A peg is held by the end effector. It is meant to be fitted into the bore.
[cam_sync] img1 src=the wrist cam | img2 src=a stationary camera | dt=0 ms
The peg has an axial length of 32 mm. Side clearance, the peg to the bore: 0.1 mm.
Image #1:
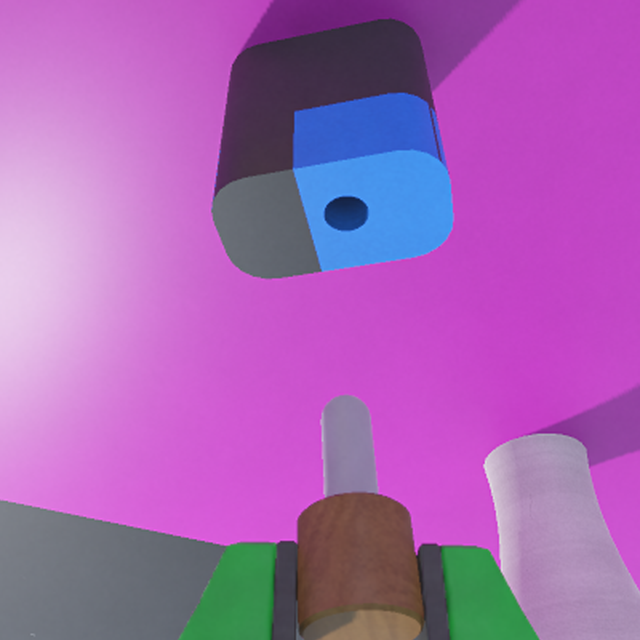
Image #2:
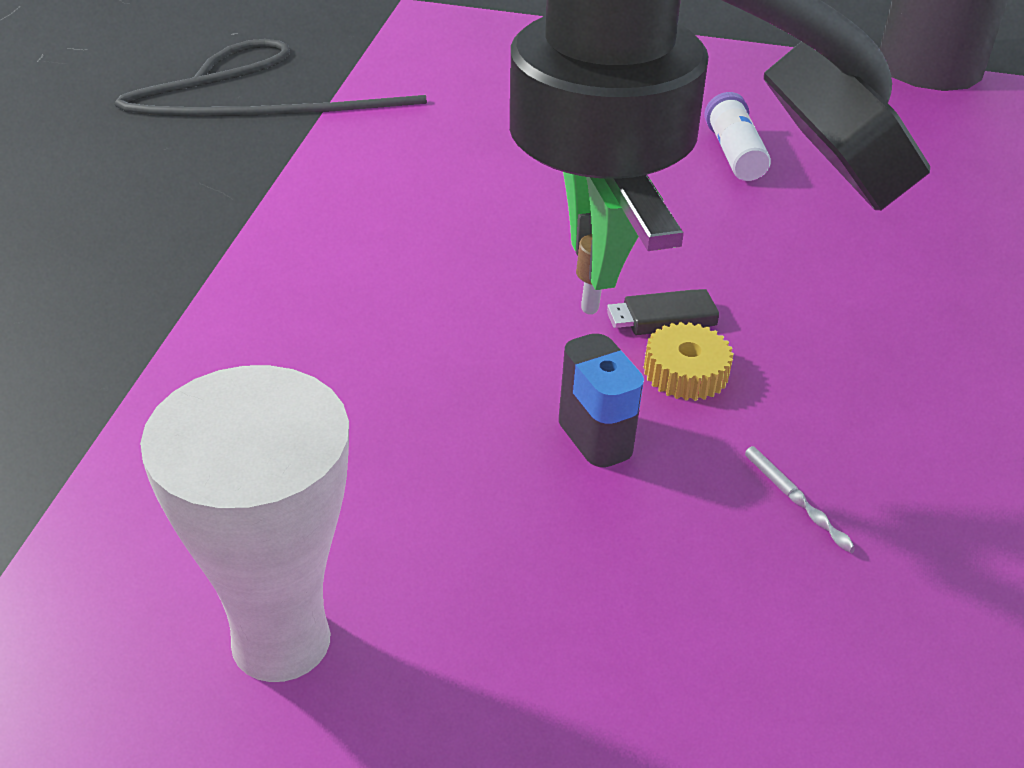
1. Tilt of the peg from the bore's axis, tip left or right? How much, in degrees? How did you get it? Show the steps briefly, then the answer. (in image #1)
Tip at (344, 399)
30 mm back along its center line: (360, 617)
If it were straight, that would be at (353, 619)
The difference has a component of 7.5 px right
At about 9.03 px/mm, that's 7.5 / 9.03 = 0.8 mm
Its tail end leans asin(0.8 / 30) = 2° that way, so its tip points left
=> 2 degrees left

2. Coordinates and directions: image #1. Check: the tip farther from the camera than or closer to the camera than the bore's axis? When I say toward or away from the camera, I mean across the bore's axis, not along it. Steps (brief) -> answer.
Image #1: tip at (344, 399), bore at (346, 213)
Image #2: tip at (589, 312), bore at (608, 366)
Let g be the gap along the axis, d the offset away from image #1's camera, and s the offset to the right in image #1
s ≈ -1.5 mm
In image #1 it looks 25.4 mm out along the axis: 0.64 g + 0.77 d + 0.01 s = 25.4
In image #2 it looks 19.2 mm out along the axis: 0.76 g - 0.29 d - 0.58 s = 19.2
Solving: g = 27.9 mm, d = 9.8 mm
=> farther
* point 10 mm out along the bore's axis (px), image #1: (348, 258)
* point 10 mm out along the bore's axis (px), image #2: (610, 346)
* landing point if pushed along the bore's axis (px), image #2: (583, 368)
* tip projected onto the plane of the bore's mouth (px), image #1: (338, 261)
